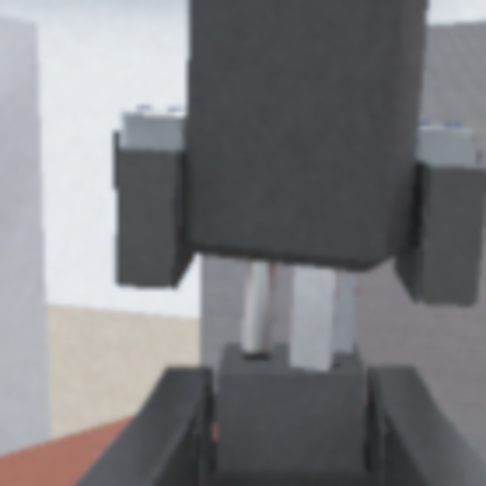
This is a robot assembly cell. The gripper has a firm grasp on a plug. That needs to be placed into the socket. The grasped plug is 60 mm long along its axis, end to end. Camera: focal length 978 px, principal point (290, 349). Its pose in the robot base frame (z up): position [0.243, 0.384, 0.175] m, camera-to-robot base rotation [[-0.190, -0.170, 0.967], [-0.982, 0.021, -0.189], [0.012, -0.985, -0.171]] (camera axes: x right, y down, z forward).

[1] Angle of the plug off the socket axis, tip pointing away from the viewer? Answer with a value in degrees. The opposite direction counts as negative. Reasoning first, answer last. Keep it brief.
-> If it were straight, the plug would be seen about 76° from end-on
It's seen about 75° from end-on
Its back end leans 76 - 75 = 1° toward the viewer, so its tip points away from the viewer
=> +1
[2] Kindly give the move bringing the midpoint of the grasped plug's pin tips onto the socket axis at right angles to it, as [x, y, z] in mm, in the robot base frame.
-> [18.8, -3.4, 1.4]
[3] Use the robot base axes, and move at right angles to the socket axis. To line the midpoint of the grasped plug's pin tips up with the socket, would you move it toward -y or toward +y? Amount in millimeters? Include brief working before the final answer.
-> Move to the right ≈ -0.2 mm, along [-0.19, -0.98, 0.01]
Move away from the viewer ≈ 19.1 mm, along [0.98, -0.19, 0.07]
y: -0.2 × -0.98 + 19.1 × -0.19 = -3.4 mm
=> -y, 3.4 mm
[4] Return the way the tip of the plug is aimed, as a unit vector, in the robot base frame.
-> [0.08, 0.03, -1.00]
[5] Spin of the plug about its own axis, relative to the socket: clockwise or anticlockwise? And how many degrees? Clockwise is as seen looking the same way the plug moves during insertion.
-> Clockwise, 18°
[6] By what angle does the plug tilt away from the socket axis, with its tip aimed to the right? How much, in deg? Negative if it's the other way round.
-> -3
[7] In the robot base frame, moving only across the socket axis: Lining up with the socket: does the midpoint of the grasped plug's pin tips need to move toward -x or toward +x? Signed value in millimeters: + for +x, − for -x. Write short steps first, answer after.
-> Move to the right ≈ -0.2 mm, along [-0.19, -0.98, 0.01]
Move away from the viewer ≈ 19.1 mm, along [0.98, -0.19, 0.07]
x: -0.2 × -0.19 + 19.1 × 0.98 = 18.8 mm
=> +18.8
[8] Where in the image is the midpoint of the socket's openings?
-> (290, 356)
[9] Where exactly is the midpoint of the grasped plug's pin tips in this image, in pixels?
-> (291, 356)
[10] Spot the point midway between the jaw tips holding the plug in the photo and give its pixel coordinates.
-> (299, 229)
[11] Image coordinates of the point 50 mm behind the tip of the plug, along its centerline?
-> (310, 27)
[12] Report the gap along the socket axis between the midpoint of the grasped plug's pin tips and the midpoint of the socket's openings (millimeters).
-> 5.0 mm
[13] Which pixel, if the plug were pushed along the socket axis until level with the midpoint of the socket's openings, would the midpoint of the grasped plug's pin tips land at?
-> (291, 386)
